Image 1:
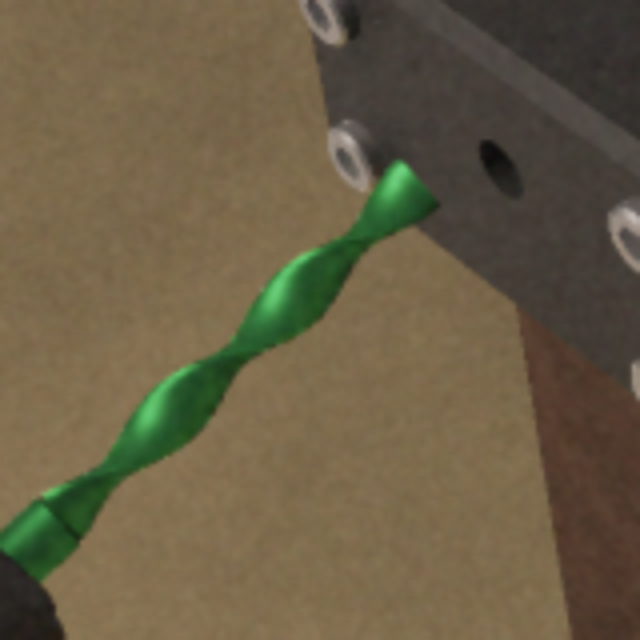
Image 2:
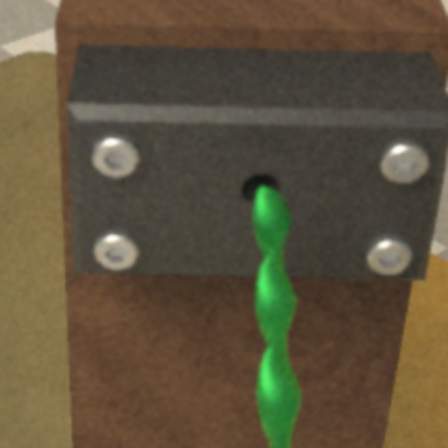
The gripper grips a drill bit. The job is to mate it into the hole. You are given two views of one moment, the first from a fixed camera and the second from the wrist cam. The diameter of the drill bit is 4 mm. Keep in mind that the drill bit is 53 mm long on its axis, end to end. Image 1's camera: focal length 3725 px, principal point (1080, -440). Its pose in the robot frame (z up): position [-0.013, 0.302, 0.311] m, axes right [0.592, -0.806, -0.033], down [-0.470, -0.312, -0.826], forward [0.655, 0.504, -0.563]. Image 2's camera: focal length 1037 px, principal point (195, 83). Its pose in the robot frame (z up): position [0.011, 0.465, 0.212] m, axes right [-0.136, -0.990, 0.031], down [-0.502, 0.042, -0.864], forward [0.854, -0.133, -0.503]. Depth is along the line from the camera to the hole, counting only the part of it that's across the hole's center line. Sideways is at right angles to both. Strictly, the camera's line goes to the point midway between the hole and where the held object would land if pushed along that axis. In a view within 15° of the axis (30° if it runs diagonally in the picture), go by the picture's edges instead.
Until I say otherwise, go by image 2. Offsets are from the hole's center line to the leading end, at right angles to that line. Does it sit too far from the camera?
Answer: No.
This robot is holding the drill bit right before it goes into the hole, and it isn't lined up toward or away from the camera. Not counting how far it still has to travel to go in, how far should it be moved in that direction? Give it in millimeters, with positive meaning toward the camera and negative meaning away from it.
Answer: -4 mm
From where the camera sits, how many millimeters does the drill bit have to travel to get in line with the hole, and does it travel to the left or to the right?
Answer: 1 mm, to the left
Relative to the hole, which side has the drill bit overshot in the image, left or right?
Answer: Right
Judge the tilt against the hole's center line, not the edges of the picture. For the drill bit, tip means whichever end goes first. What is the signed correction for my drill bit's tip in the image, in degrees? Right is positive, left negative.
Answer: -4°
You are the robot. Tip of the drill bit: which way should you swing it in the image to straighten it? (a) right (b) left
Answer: b
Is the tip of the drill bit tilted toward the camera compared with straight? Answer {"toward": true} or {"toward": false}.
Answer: {"toward": true}
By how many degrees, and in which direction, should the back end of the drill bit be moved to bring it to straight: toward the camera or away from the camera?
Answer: 16°, toward the camera
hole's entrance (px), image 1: (500, 169)
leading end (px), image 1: (419, 183)
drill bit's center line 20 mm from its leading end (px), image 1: (177, 409)
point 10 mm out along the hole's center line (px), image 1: (378, 251)
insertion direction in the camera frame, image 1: [0.69, -0.43, 0.59]
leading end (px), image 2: (271, 196)
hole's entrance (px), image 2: (260, 189)
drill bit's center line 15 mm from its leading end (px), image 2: (276, 319)
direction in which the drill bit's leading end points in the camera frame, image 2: [0.02, -0.72, 0.69]
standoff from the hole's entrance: 7 mm
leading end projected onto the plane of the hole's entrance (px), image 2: (267, 162)
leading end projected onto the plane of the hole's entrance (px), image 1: (499, 130)
